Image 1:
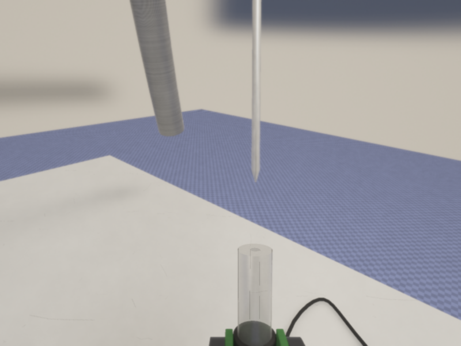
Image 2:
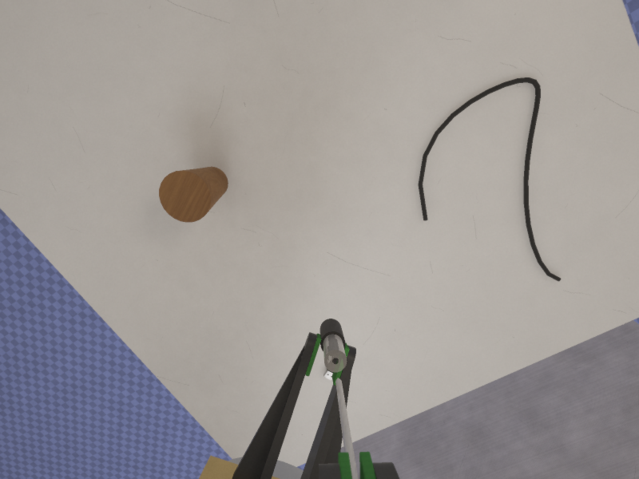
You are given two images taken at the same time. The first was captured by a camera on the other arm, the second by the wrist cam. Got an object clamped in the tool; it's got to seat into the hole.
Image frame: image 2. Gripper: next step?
It's lined up and straight, so guide it straight in.
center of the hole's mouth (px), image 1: [255, 249]
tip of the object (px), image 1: [255, 182]
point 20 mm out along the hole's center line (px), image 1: [255, 185]
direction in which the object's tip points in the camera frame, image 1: [0.00, 1.00, 0.07]
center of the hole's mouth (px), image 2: [335, 361]
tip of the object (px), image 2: [338, 378]
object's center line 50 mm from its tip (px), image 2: [348, 448]
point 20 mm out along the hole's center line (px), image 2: [337, 377]
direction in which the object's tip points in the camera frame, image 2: [-0.01, -0.01, 1.00]
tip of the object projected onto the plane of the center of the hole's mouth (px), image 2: [335, 361]
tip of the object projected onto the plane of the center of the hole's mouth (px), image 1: [255, 249]
